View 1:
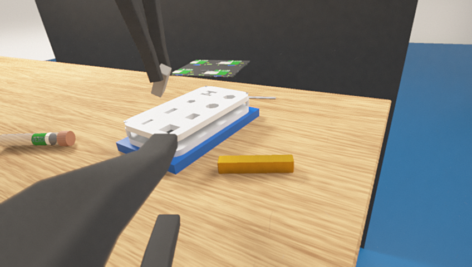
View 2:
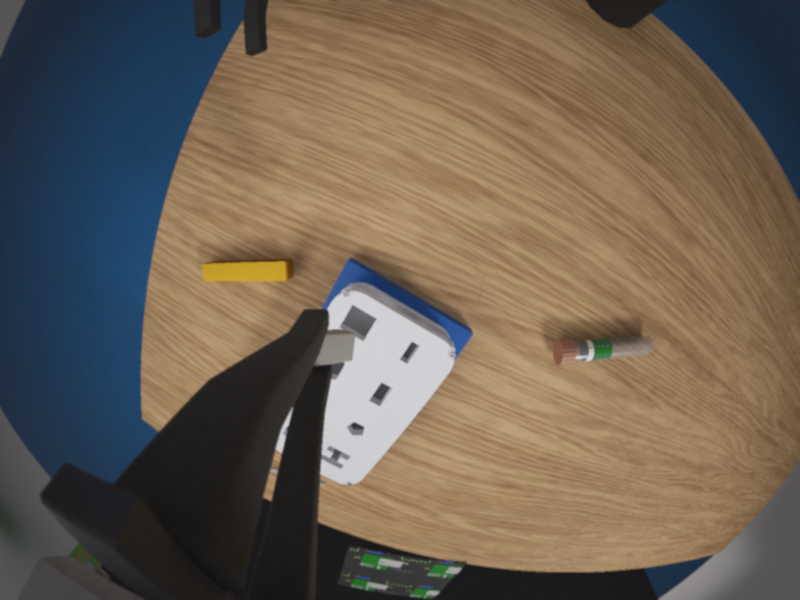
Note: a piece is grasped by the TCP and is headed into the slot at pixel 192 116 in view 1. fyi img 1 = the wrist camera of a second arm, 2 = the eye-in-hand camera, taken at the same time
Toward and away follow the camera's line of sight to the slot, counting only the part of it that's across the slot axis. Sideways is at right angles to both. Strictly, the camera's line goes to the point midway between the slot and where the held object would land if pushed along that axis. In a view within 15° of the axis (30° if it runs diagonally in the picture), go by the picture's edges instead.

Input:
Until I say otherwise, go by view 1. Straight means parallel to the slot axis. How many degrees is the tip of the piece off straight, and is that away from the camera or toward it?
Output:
26°, away from the camera

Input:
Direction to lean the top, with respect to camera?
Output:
Away from the camera.

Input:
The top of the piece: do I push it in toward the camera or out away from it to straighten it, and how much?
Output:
Out away from the camera, 26 degrees

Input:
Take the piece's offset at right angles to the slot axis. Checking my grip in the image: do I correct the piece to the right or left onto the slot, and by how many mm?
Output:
Right, 32 mm

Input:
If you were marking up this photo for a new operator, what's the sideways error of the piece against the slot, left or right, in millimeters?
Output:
Left, 32 mm

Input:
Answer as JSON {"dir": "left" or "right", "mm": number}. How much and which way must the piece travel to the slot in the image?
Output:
{"dir": "right", "mm": 32}

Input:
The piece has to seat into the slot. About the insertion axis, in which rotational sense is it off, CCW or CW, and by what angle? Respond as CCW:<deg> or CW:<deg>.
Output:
CCW:28

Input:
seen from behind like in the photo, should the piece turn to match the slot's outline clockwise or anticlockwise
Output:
clockwise

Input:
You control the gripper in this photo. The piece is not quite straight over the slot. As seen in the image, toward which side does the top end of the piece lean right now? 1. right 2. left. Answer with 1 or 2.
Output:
1

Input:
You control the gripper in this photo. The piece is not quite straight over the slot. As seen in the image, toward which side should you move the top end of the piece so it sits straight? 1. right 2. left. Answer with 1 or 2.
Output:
2

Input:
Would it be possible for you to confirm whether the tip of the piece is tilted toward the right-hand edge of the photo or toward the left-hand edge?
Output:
It is tilted toward the left-hand edge.

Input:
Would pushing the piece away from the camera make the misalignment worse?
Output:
No
